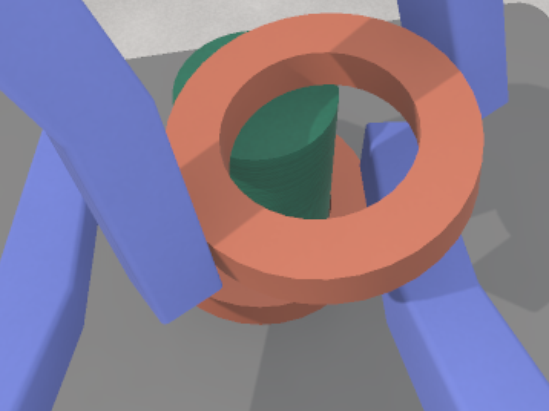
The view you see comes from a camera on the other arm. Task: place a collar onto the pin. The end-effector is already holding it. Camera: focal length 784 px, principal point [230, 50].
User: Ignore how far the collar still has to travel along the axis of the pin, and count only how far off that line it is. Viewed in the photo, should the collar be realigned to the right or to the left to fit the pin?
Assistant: Left

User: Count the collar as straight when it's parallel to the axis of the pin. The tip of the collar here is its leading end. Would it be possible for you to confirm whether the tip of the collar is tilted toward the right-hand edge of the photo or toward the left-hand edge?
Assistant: It is tilted toward the right-hand edge.

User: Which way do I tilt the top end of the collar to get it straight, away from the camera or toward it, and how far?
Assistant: Away from the camera, 1.7 degrees

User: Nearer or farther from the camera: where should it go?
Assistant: farther

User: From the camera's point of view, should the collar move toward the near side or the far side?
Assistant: Toward the far side.

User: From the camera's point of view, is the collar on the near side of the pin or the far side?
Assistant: The near side.
